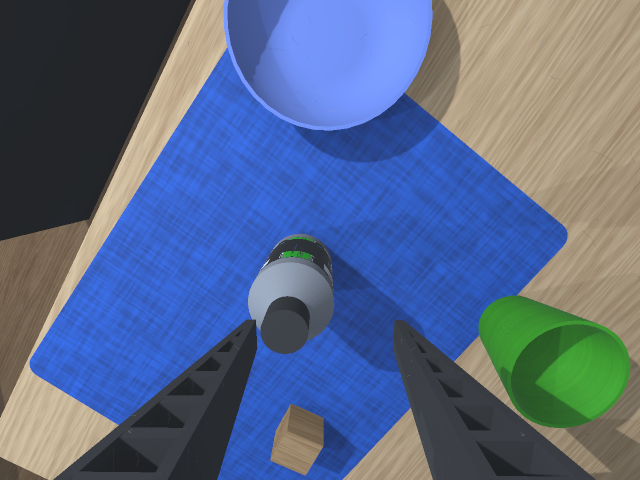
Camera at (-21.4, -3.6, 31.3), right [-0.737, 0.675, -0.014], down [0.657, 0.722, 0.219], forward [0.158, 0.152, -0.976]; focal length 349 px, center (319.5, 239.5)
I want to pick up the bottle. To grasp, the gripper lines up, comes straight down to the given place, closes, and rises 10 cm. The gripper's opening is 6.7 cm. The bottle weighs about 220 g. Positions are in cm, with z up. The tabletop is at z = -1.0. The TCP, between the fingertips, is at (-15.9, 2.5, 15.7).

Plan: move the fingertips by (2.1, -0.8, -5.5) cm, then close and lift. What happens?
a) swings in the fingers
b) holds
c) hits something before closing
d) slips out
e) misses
b

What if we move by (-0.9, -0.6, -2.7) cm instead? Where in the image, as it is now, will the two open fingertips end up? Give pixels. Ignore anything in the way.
(269, 294) and (389, 294)

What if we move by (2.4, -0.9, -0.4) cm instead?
(212, 347) and (344, 347)
